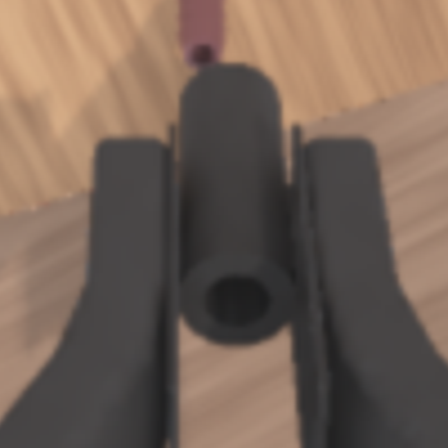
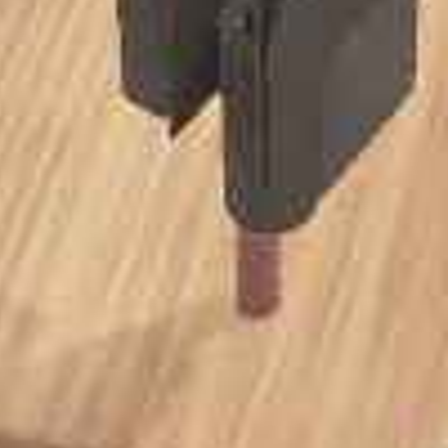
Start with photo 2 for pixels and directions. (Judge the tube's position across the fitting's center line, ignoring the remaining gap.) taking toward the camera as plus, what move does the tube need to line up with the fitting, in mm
-2 mm
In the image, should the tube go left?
Yes
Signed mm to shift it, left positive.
1 mm
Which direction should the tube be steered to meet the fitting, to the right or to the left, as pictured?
It should be steered to the left.
